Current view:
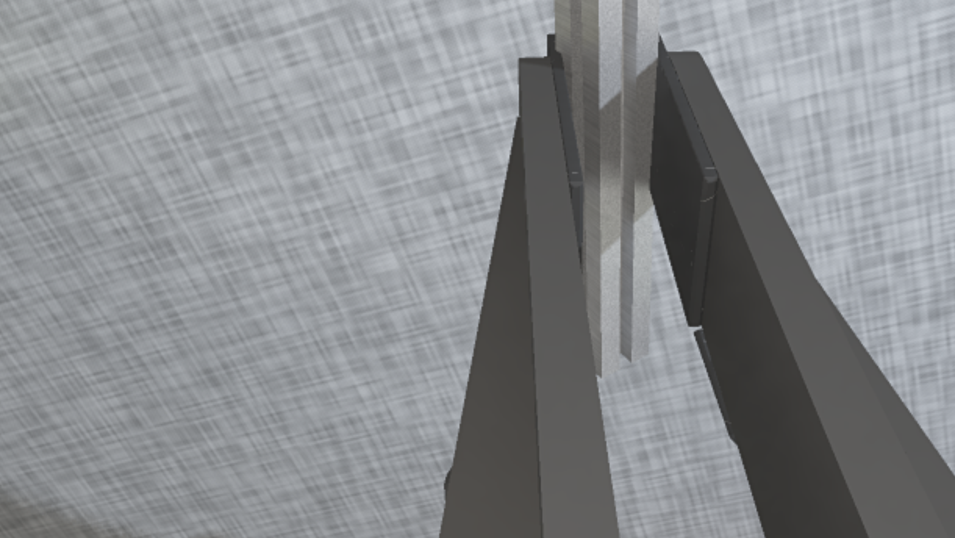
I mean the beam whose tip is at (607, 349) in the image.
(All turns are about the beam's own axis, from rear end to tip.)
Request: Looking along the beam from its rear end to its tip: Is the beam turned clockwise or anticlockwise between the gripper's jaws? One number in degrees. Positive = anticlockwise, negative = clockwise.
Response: +31

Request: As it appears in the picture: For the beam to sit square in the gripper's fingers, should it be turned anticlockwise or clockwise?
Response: Clockwise

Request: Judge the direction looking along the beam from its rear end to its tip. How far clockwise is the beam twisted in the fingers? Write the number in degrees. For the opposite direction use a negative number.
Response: -31

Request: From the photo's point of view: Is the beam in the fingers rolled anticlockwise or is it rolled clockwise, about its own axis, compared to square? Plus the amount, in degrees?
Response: Anticlockwise, 31°
